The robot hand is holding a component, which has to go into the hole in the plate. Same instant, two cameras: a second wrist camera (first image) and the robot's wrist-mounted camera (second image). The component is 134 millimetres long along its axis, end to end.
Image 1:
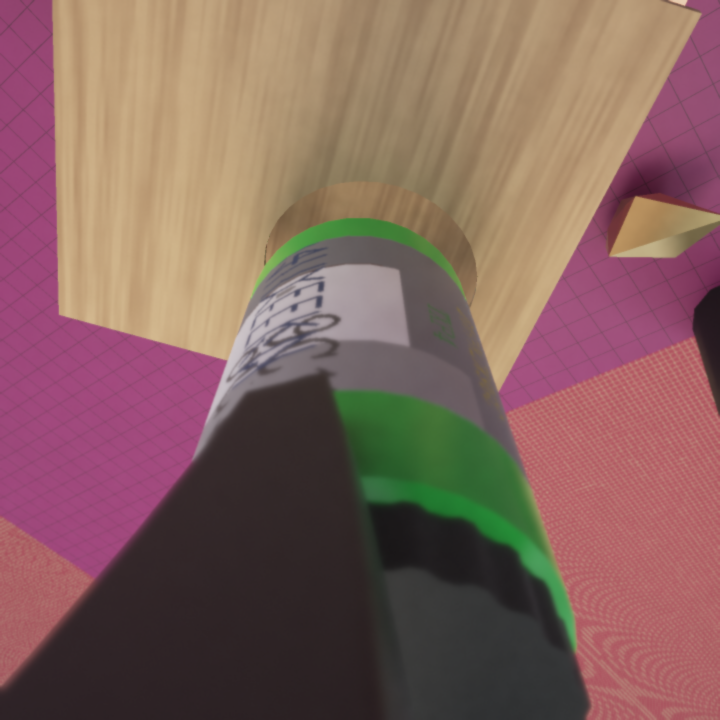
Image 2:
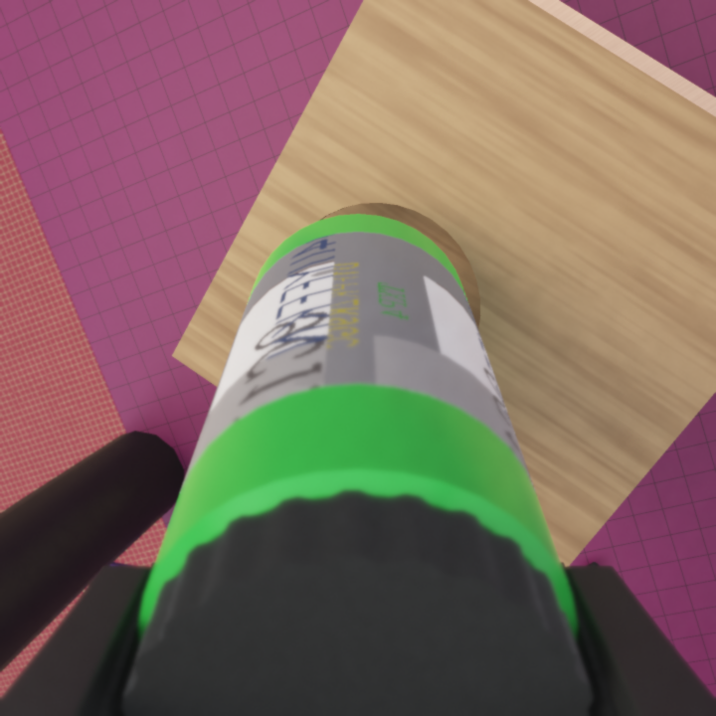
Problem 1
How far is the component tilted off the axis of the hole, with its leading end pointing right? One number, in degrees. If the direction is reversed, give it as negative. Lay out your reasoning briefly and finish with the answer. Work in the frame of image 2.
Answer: Leading end at (358, 318)
50 mm back along its center line: (358, 405)
If it were straight, that would be at (303, 360)
The difference has a component of 51.1 px right
At about 4.41 px/mm, that's 51.1 / 4.41 = 11.6 mm
Its tail end leans asin(11.6 / 50) = 13° that way, so its leading end points left
So: -13

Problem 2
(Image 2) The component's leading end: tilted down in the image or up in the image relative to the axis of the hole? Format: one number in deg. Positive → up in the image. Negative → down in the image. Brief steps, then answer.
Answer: Leading end at (358, 318)
50 mm back along its center line: (358, 405)
If it were straight, that would be at (303, 360)
The difference has a component of 43.9 px down in the image
At about 4.4 px/mm, that's 43.9 / 4.4 = 10.0 mm
Its tail end leans asin(10.0 / 50) = 12° that way, so its leading end points up in the image
So: 12

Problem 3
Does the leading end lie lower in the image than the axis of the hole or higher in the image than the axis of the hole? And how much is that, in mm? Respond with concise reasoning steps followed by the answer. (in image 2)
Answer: Leading end at (358, 318), hole at (375, 308)
Gap along the axis ≈ 20.1 mm
Pushed straight in, it lands at (373, 305)
Its miss has a component of 2.9 px up in the image
Scale that way ≈ 3.25 px/mm
Offset = 2.9 / 3.25 = 0.9 mm
So: higher, 0.9 mm

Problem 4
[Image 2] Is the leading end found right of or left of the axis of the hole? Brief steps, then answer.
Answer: Leading end at (358, 318), hole at (375, 308)
Gap along the axis ≈ 20.1 mm
Pushed straight in, it lands at (373, 305)
Its miss has a component of 1.9 px left
Scale that way ≈ 3.23 px/mm
Offset = 1.9 / 3.23 = 0.6 mm
So: left
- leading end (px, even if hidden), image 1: (358, 322)
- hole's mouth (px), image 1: (369, 277)
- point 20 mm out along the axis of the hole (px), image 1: (360, 319)
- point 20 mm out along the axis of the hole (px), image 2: (360, 321)
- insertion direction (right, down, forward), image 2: [0.24, -0.23, 0.94]
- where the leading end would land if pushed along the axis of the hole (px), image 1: (366, 279)

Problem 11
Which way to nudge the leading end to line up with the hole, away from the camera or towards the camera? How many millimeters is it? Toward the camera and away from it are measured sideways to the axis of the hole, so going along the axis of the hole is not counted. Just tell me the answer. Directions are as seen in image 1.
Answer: towards, 0.9 mm

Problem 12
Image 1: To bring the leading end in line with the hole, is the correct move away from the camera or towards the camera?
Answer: towards

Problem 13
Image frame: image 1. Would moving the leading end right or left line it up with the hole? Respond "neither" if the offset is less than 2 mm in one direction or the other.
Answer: neither
